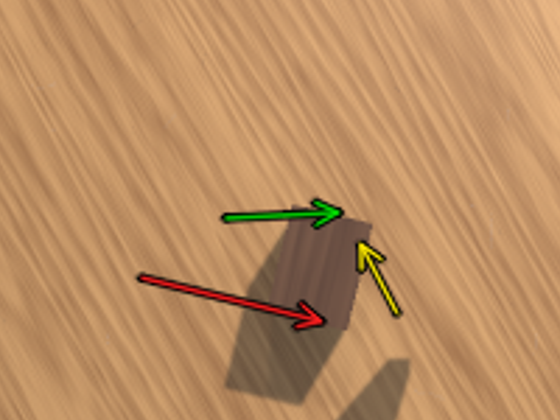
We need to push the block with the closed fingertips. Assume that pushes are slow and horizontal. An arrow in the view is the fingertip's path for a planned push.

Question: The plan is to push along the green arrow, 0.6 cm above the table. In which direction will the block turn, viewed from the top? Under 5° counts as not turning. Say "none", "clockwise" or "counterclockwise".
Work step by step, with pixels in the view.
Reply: The push goes from (225, 218) to (337, 212).
In the view, it goes mostly right.
The center of mass is at (320, 269).
The push's line passes above the center of mass.
Pushing right, above the center of mass, turns it clockwise.
Answer: clockwise
